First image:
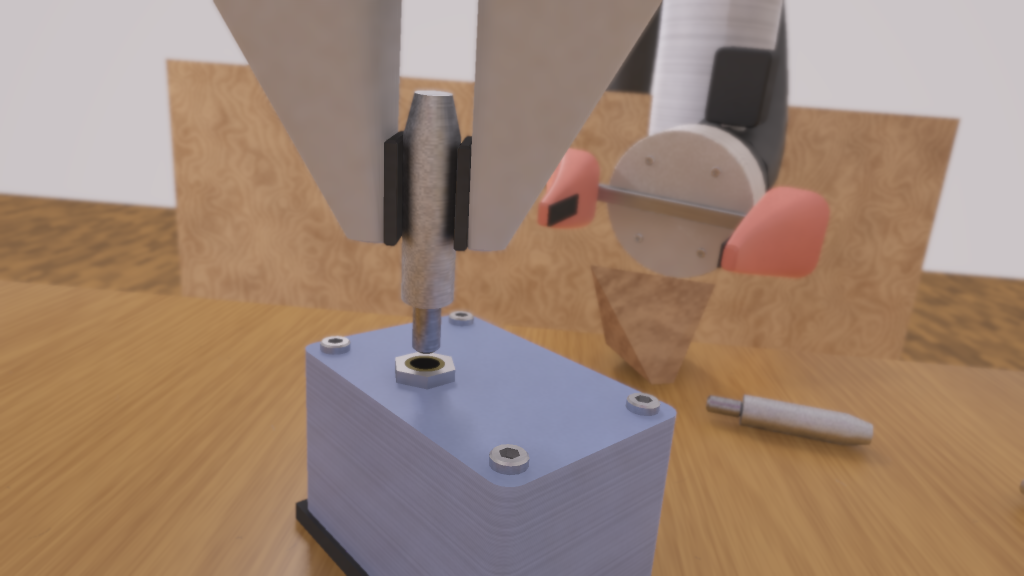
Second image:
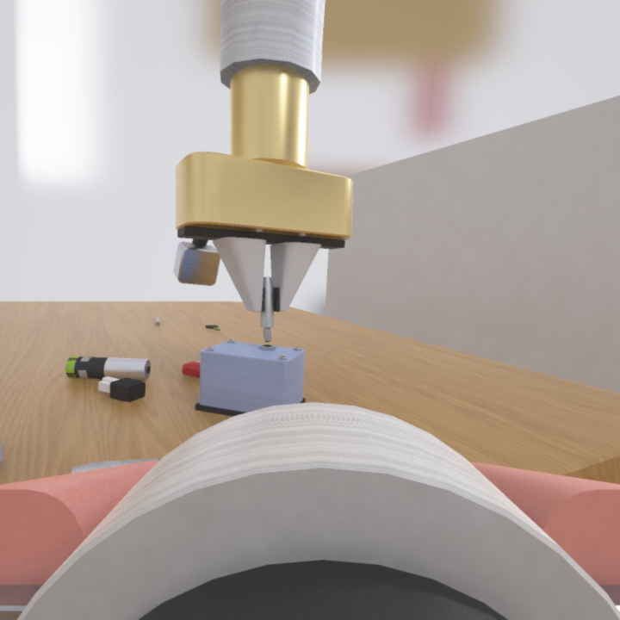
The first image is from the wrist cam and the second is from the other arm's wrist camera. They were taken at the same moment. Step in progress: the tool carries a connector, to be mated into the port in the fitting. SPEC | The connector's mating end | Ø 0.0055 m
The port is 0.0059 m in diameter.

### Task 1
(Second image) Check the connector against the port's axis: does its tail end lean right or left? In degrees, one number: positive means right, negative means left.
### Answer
-3

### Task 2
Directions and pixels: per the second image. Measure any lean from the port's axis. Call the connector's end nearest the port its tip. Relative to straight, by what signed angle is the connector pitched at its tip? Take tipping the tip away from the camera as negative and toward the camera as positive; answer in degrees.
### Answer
+6°

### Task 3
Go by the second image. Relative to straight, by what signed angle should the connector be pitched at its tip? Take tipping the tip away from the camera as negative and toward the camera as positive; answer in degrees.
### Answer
-6°
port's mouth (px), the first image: [424, 363]
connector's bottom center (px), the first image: [426, 349]
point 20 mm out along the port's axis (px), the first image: [428, 264]
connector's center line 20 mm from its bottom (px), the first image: [428, 253]
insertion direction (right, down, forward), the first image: [-0.07, 0.96, 0.28]
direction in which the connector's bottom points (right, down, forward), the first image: [-0.08, 0.92, 0.39]
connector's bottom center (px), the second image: [267, 341]
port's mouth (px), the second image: [267, 345]
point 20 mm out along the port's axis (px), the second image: [268, 319]
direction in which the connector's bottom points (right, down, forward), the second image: [0.02, 1.00, 0.00]
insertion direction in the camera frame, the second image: [-0.05, 0.99, 0.10]
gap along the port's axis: 3.0 mm
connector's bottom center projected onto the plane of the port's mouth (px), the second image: [267, 345]
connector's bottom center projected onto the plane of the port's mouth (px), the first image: [425, 363]
